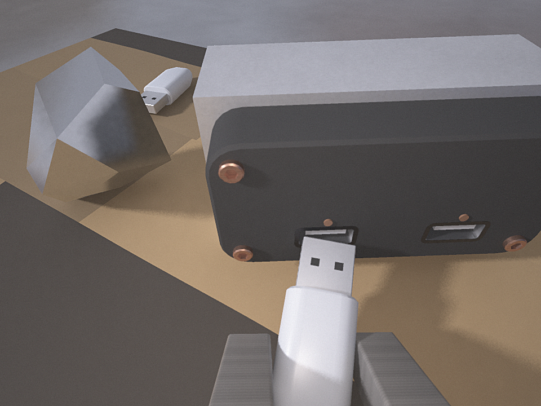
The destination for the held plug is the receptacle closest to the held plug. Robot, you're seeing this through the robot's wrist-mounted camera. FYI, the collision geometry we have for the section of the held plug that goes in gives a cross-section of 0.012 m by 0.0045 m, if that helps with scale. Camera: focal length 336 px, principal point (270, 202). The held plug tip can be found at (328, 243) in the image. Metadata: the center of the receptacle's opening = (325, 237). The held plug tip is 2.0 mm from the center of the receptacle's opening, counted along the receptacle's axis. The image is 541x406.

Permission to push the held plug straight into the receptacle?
No. Swing the held plug's rear end 16 degrees to the right and 15 degrees toward the viewer, pivoting on its tip. Turn it 3 degrees anticlockwise, as seen from its rear end. Then slide it straight in.

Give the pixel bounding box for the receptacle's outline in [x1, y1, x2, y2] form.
[298, 229, 354, 244]

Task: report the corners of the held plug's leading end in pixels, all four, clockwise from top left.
(304, 235), (356, 245), (352, 251), (302, 242)

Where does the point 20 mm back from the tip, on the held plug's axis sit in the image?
(317, 332)

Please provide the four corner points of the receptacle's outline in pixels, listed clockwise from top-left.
(299, 231), (354, 229), (350, 243), (298, 244)

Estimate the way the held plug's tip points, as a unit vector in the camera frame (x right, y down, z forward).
[0.19, -0.88, 0.44]

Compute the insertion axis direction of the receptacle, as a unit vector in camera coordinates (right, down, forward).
[-0.02, -0.70, 0.71]

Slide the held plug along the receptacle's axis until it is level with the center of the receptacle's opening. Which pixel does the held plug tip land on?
(327, 237)

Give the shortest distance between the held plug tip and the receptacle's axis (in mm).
0.3 mm
